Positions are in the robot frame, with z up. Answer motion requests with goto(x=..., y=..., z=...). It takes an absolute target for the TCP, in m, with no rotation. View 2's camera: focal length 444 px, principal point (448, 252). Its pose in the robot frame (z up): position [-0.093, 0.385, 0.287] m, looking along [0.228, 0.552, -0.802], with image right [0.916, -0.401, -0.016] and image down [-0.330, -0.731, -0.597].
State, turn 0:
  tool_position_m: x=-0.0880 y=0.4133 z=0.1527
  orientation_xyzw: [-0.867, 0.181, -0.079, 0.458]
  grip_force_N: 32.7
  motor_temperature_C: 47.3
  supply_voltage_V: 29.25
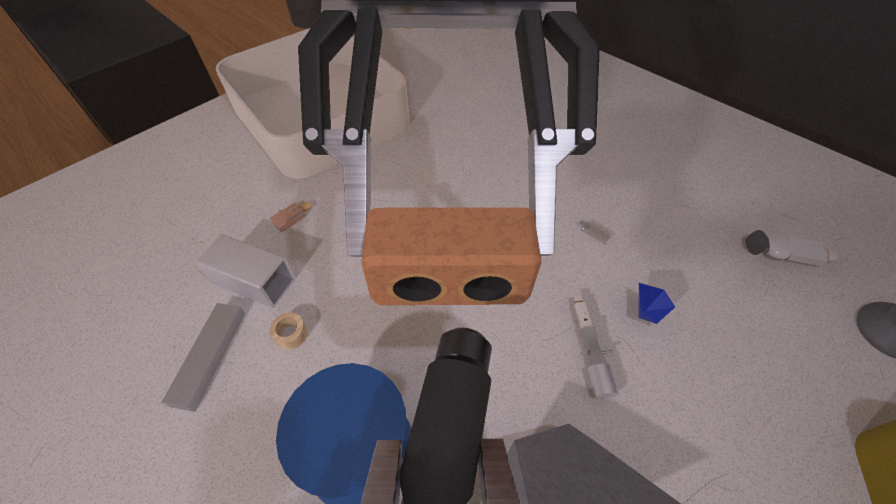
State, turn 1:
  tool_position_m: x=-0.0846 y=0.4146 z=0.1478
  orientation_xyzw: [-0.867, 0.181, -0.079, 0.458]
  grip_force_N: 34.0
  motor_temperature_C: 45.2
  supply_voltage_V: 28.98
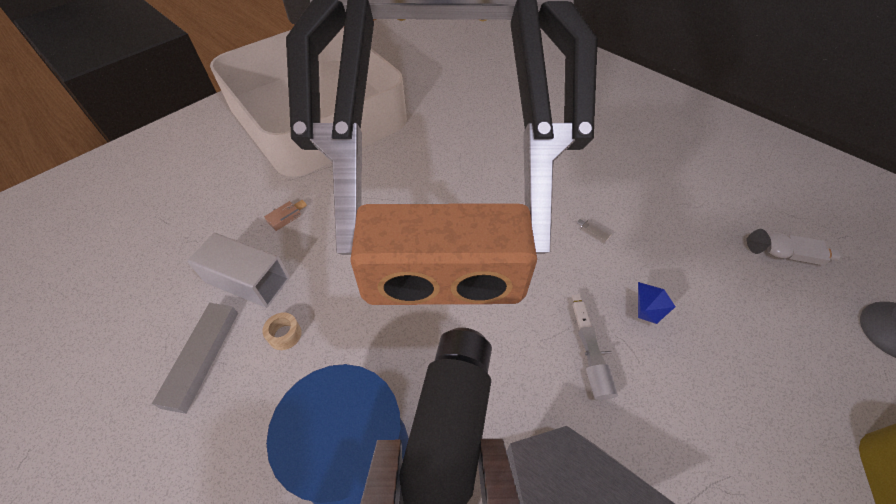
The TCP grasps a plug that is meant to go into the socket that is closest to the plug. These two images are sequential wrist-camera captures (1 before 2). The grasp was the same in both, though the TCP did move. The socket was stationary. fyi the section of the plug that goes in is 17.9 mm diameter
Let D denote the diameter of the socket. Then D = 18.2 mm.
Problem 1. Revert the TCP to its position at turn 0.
goto(x=-0.0880, y=0.4133, z=0.1527)
